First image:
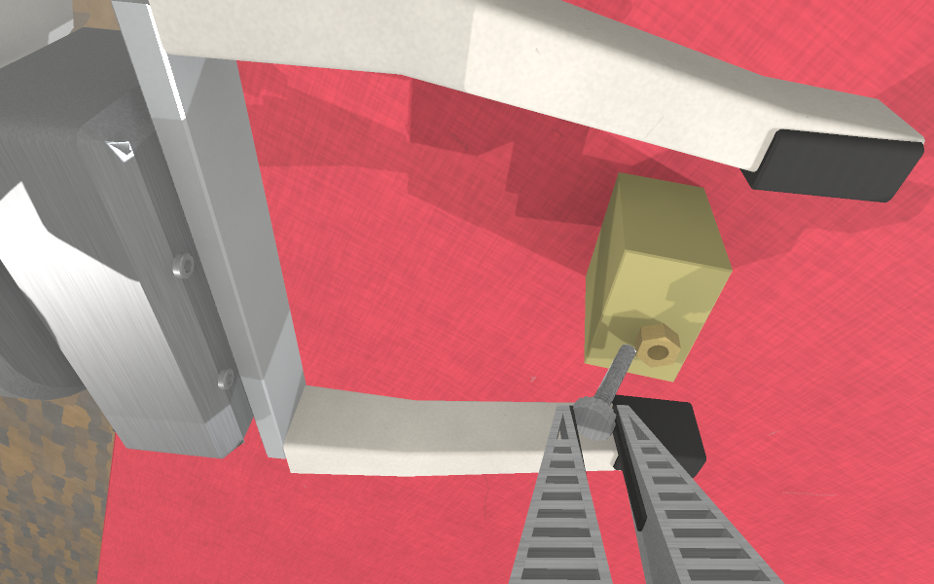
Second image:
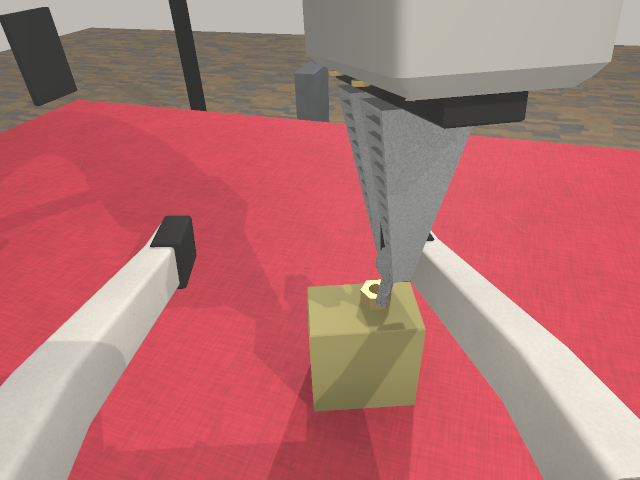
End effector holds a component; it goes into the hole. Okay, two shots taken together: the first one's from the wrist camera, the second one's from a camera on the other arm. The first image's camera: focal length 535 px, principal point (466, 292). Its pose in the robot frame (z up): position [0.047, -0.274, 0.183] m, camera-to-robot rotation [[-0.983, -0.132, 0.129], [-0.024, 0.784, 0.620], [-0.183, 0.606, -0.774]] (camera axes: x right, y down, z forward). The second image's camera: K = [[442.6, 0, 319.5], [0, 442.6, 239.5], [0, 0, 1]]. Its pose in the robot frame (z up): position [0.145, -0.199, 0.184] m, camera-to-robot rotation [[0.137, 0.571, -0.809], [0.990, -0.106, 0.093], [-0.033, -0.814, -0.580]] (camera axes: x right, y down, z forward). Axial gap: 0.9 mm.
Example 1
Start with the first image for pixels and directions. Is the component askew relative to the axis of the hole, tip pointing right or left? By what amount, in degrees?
right, 20°
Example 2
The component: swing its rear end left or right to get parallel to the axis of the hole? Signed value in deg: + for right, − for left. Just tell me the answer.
20
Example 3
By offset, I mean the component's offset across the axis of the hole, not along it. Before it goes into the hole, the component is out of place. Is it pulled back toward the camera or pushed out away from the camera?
Pulled back
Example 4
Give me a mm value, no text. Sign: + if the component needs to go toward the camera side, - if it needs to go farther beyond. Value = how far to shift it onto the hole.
-2.6
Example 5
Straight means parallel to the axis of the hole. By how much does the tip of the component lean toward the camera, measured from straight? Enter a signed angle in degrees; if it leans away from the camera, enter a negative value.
-6°
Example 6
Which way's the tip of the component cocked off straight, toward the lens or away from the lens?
Away
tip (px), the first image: (628, 350)
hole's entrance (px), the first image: (657, 352)
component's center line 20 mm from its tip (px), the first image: (605, 393)
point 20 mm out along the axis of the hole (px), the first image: (664, 403)
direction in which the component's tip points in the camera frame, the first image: [0.52, -0.52, 0.68]
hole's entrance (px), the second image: (376, 288)
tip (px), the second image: (381, 301)
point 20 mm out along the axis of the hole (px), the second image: (378, 251)
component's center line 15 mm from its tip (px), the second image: (386, 283)
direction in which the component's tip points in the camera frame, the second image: [-0.02, 0.56, 0.83]
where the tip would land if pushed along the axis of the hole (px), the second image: (381, 303)
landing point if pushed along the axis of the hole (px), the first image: (628, 348)
